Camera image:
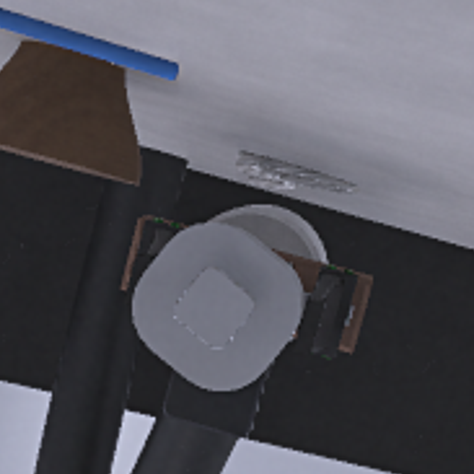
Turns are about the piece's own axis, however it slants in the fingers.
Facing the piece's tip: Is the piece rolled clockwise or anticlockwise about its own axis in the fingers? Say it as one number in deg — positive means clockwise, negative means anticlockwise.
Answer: 24
